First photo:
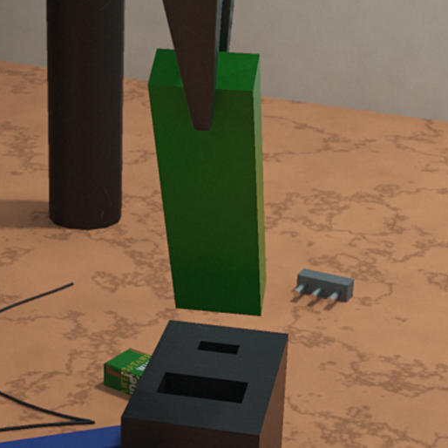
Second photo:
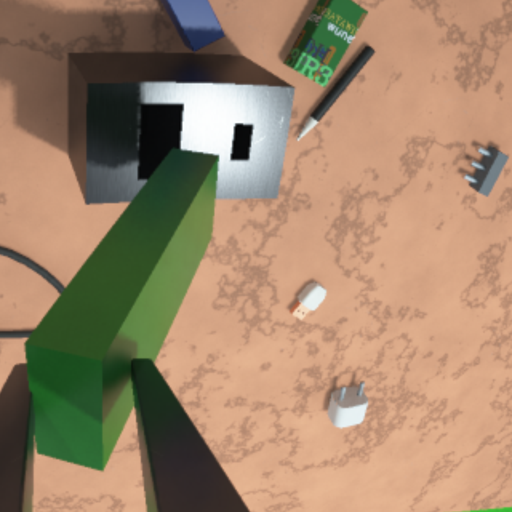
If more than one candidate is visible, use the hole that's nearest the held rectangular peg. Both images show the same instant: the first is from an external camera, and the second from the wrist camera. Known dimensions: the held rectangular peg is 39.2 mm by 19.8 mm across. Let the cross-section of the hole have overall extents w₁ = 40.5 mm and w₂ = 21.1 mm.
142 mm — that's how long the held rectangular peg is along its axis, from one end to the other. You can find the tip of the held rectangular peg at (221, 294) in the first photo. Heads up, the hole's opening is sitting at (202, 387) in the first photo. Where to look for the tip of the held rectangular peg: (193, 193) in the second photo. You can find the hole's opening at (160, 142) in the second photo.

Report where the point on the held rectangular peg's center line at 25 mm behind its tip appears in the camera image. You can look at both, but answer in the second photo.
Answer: (179, 217)
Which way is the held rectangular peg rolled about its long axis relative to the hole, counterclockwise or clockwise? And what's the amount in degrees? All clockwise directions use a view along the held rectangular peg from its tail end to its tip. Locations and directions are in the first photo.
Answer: 2° counterclockwise
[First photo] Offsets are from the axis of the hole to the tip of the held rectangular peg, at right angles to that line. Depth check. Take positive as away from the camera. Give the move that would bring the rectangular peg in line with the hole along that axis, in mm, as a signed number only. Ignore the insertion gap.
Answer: -2
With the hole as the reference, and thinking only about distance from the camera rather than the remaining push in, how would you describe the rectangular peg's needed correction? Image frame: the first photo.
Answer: Closer to the camera
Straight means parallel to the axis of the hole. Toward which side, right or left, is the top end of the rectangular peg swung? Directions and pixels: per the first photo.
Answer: left
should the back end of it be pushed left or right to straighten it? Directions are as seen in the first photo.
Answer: right
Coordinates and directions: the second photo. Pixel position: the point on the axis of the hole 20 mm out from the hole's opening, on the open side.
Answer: (171, 156)
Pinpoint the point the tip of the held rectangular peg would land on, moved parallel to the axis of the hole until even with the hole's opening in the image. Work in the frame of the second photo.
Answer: (165, 154)
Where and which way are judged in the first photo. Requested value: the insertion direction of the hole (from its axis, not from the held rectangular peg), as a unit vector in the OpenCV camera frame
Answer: [-0.01, 0.94, 0.35]
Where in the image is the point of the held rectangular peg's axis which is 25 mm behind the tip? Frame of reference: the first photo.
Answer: (218, 261)
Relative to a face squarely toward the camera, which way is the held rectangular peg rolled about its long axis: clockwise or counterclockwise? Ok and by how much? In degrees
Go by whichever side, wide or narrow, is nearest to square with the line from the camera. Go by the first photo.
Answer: 12° clockwise
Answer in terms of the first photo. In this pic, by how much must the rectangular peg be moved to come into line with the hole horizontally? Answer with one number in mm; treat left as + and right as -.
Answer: +7 mm
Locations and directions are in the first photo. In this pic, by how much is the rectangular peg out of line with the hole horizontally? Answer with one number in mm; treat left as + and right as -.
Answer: -7 mm
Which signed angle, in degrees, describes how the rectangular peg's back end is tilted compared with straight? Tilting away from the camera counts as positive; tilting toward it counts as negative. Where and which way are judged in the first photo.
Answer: -30°
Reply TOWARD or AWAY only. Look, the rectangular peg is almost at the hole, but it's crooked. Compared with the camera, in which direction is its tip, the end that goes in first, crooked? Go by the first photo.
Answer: AWAY
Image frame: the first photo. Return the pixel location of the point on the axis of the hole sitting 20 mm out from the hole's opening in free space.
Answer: (204, 349)
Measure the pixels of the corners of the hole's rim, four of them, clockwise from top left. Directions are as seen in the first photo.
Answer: (165, 371), (248, 382), (241, 403), (155, 392)
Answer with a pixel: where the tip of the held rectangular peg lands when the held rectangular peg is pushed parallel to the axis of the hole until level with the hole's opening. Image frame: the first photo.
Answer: (217, 386)
